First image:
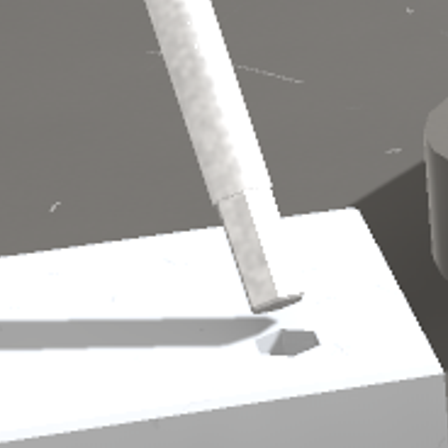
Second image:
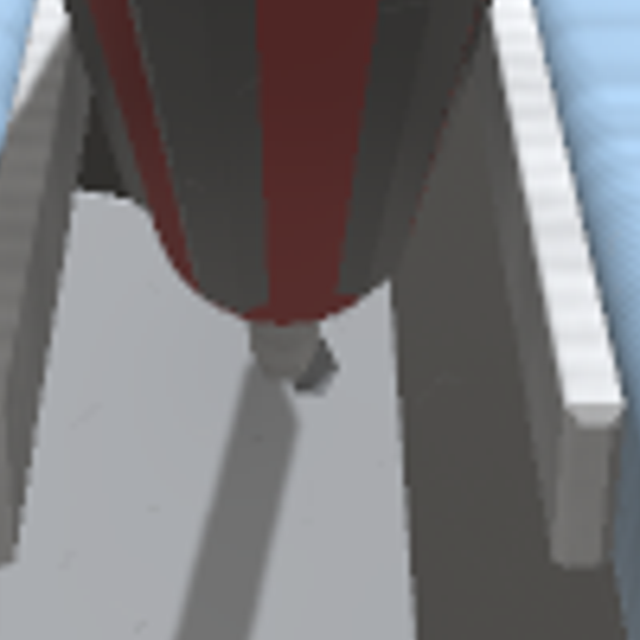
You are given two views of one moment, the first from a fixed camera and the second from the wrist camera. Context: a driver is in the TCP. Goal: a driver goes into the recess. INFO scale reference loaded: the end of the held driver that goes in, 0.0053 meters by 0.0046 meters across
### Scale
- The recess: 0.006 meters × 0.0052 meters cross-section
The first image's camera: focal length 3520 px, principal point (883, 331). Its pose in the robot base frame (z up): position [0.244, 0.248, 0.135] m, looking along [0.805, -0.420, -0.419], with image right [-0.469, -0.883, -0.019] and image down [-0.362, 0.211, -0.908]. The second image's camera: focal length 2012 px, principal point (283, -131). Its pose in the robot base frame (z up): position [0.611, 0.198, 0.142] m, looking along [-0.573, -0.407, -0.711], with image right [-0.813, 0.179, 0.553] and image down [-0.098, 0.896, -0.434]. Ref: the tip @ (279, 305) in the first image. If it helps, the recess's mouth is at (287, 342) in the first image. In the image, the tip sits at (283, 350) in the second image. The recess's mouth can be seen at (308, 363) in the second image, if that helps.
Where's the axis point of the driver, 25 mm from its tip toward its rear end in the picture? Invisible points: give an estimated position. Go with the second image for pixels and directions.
(283, 299)
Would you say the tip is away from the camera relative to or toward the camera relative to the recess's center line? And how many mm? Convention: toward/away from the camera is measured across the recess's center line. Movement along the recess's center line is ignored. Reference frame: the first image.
3.7 mm away
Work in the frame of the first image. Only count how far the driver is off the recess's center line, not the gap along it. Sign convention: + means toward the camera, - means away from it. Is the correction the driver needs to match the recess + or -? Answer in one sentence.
The correction is +.
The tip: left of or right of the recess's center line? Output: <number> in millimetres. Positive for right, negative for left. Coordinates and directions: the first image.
-0.4
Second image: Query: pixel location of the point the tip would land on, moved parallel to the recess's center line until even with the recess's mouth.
(270, 356)
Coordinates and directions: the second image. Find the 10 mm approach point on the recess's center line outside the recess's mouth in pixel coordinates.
(380, 330)
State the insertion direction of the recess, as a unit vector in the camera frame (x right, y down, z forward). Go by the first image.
[0.02, 0.91, 0.42]
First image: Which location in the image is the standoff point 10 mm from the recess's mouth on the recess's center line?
(276, 235)
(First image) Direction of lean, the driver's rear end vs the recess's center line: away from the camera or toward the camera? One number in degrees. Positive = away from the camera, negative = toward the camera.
+33
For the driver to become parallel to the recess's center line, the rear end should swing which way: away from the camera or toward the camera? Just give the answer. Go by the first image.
Toward
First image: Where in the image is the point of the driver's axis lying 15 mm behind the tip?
(225, 143)
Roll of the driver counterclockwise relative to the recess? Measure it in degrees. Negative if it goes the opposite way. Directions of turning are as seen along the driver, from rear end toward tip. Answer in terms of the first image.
0
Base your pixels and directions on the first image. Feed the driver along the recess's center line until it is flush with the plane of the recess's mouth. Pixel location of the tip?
(281, 325)
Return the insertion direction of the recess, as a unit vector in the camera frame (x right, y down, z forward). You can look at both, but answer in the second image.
[-0.55, 0.43, 0.71]
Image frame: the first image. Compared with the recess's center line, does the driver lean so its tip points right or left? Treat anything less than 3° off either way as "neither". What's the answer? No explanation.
Right
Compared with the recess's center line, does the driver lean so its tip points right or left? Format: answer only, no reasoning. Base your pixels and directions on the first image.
Right
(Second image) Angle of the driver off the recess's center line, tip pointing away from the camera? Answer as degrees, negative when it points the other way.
+34
